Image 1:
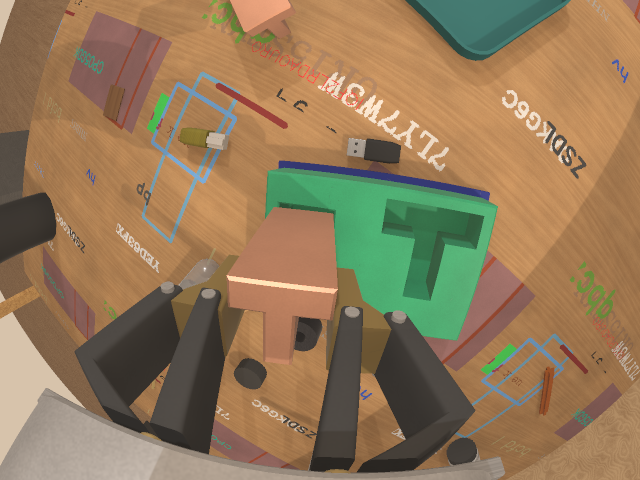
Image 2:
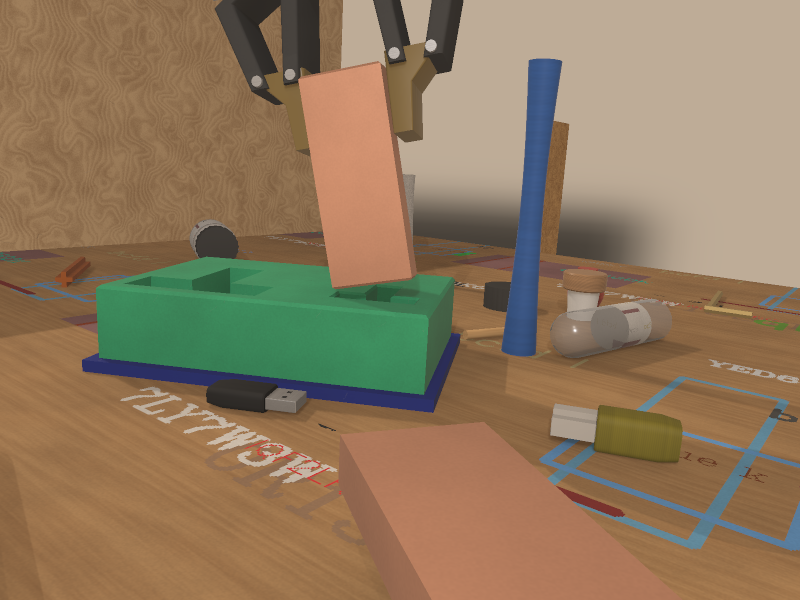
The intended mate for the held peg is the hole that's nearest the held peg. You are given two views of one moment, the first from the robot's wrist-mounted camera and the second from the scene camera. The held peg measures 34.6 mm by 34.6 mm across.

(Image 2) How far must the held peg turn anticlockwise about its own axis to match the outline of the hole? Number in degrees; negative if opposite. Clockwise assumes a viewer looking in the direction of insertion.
+1

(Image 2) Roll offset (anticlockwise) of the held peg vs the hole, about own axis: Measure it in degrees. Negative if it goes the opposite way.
-1

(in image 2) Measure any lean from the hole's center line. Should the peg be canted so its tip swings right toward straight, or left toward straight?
Left

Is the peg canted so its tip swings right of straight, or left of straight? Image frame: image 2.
Right

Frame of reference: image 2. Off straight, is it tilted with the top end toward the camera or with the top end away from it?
Top away

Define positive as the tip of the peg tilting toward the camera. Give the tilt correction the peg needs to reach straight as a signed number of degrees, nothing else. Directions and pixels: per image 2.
-4

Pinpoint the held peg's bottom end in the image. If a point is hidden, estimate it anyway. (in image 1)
(300, 237)

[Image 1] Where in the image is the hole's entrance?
(303, 234)

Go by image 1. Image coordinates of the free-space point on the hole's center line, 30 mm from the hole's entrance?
(287, 250)

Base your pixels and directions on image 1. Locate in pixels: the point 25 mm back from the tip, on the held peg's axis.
(296, 253)

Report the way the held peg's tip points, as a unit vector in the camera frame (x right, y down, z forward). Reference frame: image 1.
[0.03, -0.35, 0.94]

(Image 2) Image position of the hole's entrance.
(381, 292)

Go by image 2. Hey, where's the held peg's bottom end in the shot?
(381, 279)

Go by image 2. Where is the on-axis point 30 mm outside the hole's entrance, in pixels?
(384, 225)

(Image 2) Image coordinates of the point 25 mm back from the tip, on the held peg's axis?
(373, 223)

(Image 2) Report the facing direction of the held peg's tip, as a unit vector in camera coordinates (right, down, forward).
[0.15, 0.98, 0.13]

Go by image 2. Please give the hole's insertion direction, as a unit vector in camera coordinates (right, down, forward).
[-0.05, 0.98, 0.20]

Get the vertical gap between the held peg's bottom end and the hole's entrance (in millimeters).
6 mm

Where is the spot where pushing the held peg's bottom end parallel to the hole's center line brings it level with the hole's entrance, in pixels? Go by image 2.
(381, 292)

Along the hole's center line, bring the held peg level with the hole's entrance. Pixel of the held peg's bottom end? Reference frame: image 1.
(303, 234)
